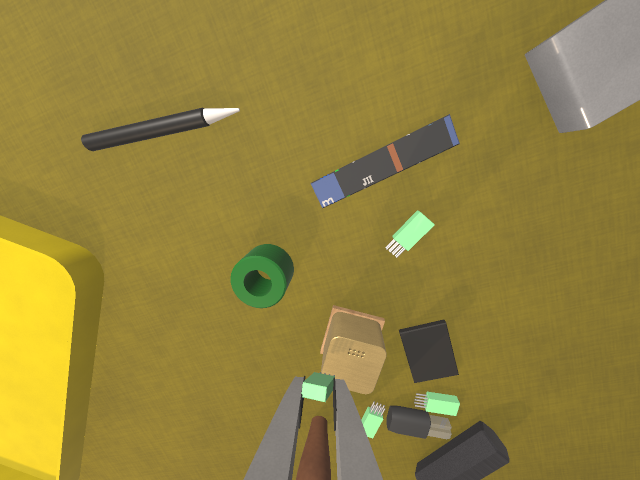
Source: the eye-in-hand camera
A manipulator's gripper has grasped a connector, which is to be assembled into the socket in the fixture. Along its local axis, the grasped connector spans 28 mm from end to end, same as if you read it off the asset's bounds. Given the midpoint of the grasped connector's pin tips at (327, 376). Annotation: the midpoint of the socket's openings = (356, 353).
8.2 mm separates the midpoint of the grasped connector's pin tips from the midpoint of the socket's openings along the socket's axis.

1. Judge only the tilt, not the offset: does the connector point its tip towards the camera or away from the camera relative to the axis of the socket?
Away

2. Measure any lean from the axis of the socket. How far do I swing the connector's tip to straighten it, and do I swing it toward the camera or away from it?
31°, toward the camera

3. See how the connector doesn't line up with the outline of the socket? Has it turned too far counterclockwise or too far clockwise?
counterclockwise

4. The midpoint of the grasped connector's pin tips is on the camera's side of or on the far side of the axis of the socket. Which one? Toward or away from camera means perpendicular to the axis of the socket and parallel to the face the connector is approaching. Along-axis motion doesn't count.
Far side

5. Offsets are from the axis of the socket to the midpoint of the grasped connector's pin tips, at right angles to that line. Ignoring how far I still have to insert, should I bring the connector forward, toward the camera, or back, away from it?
I should bring it forward.
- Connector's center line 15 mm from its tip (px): (320, 384)
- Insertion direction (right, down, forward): [0.09, -0.27, 0.96]
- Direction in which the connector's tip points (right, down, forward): [0.23, 0.25, 0.94]
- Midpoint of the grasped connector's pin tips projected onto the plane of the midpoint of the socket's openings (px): (327, 365)
